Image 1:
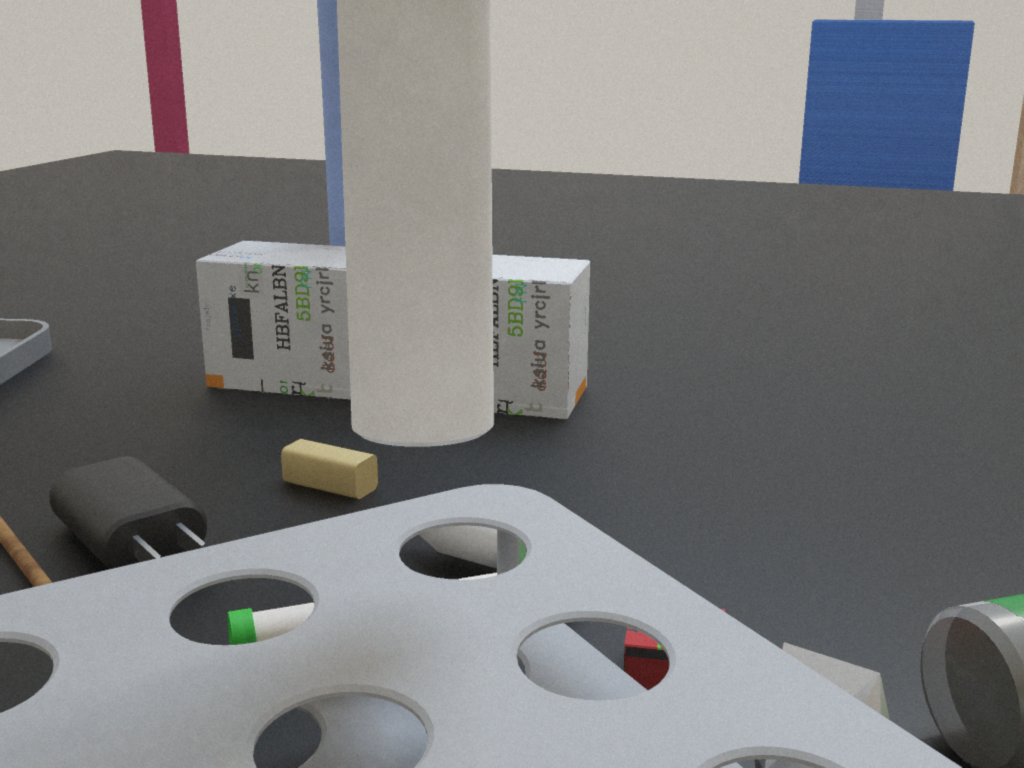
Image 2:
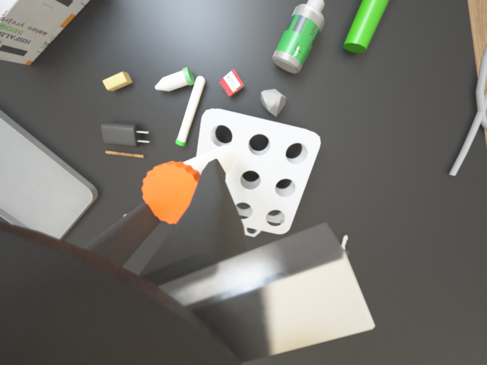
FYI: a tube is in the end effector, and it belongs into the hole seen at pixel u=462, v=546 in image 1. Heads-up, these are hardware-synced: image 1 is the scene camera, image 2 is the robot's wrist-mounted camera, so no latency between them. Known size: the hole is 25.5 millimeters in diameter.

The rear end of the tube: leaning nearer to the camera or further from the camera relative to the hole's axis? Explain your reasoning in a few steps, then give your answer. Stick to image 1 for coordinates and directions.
If it were straight, the tube would be seen about 69° from end-on
It's seen about 76° from end-on
Its rear end leans 76 - 69 = 7° further from the camera, so its leading end points nearer to the camera
Final answer: further

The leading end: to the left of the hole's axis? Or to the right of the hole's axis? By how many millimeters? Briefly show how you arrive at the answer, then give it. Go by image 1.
Leading end at (423, 429), hole at (462, 546)
Gap along the axis ≈ 31.8 mm
Pushed straight in, it lands at (426, 592)
Its miss has a component of 36.9 px to the left
Scale that way ≈ 5.25 px/mm
Offset = 36.9 / 5.25 = 7.0 mm
Final answer: 7.0 mm left

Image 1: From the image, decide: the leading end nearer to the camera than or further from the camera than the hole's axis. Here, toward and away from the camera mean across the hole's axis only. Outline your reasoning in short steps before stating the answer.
Image 1: leading end at (423, 429), hole at (462, 546)
Image 2: leading end at (226, 157), hole at (221, 136)
Let g be the gap along the axis, d the offset away from image 1's camera, and s the offset to the right in image 1
s ≈ -7.0 mm
In image 1 it looks 20.2 mm out along the axis: 0.89 g + 0.45 d + 0.01 s = 20.2
In image 2 it looks 19.2 mm across the axis (down is positive): -0.98 d - 0.21 s = 19.2
Solving: g = 31.9 mm, d = -18.1 mm
Final answer: nearer
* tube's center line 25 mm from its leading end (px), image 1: (420, 286)
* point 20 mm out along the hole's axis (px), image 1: (461, 453)
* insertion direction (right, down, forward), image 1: [0.00, 0.95, 0.32]
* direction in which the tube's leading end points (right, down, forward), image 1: [0.00, 0.98, 0.21]
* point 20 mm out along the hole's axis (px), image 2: (218, 139)
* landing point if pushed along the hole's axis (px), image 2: (229, 151)
